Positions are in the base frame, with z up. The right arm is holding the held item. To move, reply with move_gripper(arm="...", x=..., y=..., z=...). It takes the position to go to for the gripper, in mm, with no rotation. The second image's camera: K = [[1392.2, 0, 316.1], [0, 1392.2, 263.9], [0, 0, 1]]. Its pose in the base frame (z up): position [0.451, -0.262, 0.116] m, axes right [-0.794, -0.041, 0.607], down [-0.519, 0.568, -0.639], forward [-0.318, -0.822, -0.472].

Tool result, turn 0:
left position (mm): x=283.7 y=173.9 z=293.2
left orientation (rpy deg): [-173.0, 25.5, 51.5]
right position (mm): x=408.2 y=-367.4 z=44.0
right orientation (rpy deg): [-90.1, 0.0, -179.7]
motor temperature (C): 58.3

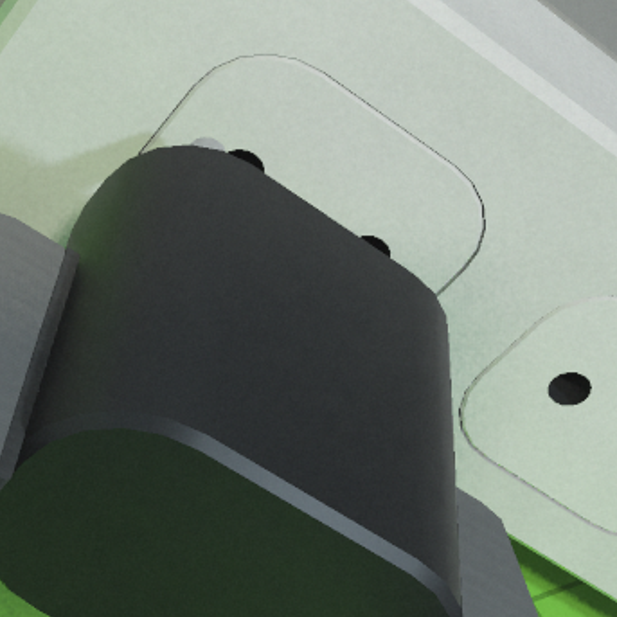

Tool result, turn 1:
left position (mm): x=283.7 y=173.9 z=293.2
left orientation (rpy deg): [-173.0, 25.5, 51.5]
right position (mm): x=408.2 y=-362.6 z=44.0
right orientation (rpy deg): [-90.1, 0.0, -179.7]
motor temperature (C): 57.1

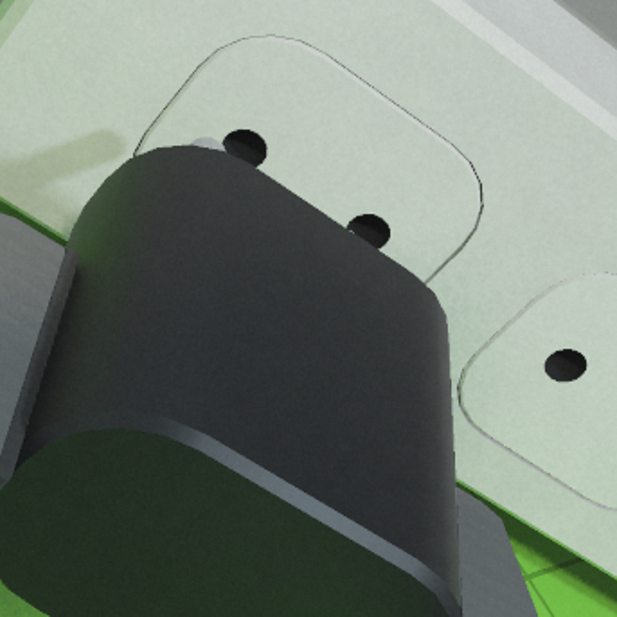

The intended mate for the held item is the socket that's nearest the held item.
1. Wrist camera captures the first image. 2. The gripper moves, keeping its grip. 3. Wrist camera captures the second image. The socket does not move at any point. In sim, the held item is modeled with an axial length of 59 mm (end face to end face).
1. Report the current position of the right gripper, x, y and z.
x=408.2 y=-362.6 z=44.0
